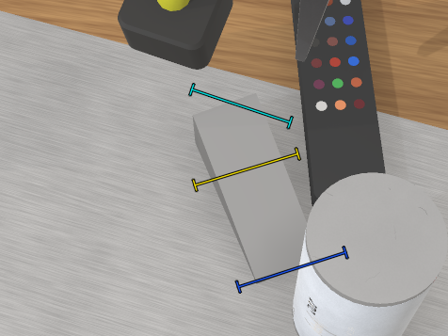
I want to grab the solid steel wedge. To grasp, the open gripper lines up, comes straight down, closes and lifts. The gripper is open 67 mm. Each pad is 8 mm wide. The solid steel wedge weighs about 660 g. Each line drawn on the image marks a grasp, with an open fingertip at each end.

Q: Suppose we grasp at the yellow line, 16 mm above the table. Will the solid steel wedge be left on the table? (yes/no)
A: no
